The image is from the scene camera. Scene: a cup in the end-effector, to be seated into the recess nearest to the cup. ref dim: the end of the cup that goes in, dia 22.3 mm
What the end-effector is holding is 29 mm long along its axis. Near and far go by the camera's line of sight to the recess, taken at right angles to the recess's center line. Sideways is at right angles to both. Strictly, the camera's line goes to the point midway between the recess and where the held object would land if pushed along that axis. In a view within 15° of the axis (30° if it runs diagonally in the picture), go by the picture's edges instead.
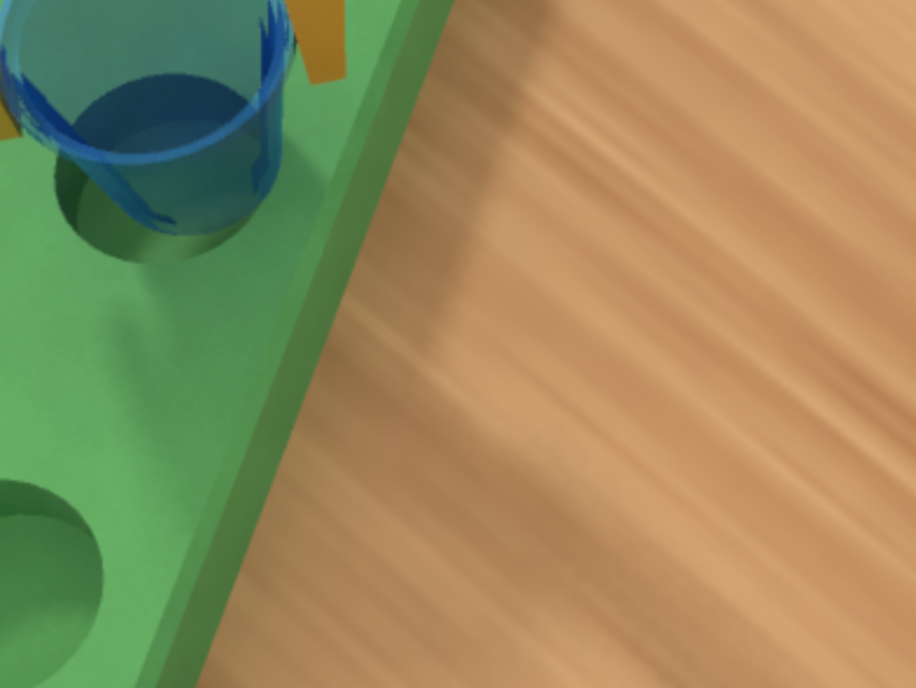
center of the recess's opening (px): (163, 166)
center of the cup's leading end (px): (194, 158)
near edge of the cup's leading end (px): (223, 228)
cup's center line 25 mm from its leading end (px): (151, 52)
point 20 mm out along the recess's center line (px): (128, 83)
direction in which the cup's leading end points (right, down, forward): [0.01, 0.42, 0.91]
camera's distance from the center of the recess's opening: 30.3 cm
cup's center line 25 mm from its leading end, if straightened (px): (151, 52)
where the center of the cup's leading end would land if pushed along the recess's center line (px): (194, 159)
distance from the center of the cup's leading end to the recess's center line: 4.0 mm
